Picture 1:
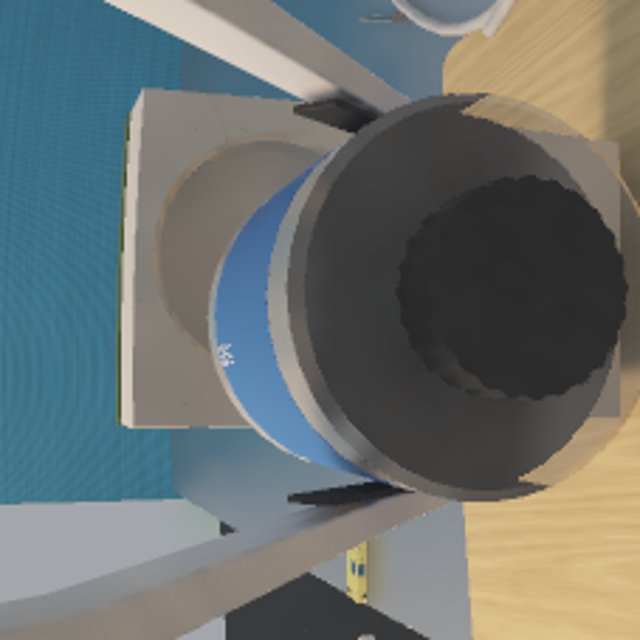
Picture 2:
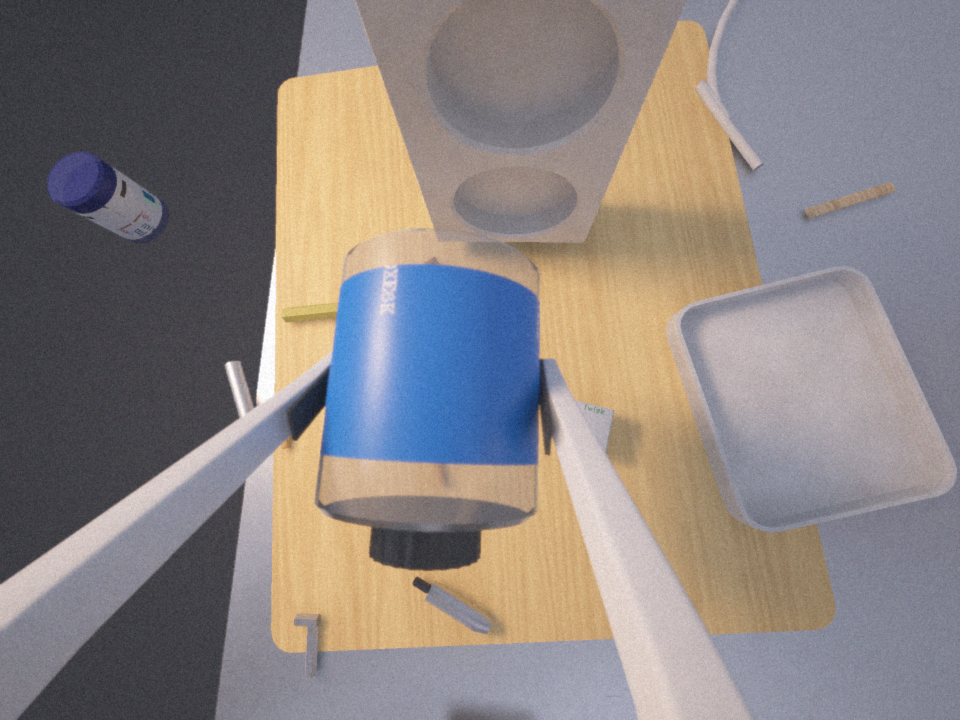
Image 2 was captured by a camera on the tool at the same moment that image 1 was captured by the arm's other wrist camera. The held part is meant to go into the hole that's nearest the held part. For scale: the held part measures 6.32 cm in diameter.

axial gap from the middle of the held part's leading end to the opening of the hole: 72 mm
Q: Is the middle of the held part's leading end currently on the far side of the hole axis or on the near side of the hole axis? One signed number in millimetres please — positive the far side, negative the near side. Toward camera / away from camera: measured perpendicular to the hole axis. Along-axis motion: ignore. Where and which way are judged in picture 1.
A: -9
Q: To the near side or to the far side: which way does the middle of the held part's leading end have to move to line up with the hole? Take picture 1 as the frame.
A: far side
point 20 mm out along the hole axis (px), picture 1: (294, 245)
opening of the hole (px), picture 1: (275, 254)
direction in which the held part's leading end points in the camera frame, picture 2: [0.05, -0.98, 0.21]
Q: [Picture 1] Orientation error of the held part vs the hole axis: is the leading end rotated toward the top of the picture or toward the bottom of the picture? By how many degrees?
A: 1° down
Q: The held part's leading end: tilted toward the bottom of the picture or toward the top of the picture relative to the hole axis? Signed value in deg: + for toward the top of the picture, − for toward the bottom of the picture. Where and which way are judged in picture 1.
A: -1
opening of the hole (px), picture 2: (519, 88)
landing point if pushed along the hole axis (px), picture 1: (266, 334)
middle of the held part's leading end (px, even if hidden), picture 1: (349, 320)
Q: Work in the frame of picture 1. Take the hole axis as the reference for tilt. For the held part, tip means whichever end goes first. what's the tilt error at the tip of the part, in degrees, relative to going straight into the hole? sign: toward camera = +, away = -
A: -2°
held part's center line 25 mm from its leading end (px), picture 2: (438, 348)
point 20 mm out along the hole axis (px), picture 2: (518, 137)
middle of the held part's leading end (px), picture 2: (443, 275)
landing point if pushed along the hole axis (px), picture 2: (455, 85)
